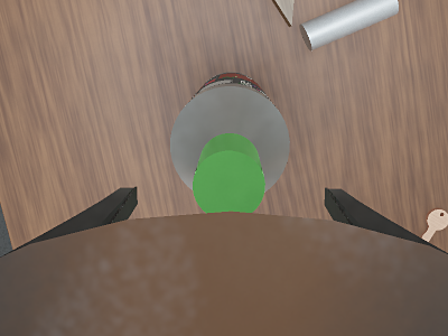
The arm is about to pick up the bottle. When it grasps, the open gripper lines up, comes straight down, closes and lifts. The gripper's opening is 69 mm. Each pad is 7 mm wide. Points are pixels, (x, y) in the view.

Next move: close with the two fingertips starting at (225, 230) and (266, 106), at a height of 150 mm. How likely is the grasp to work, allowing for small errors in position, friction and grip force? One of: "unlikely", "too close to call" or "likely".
too close to call
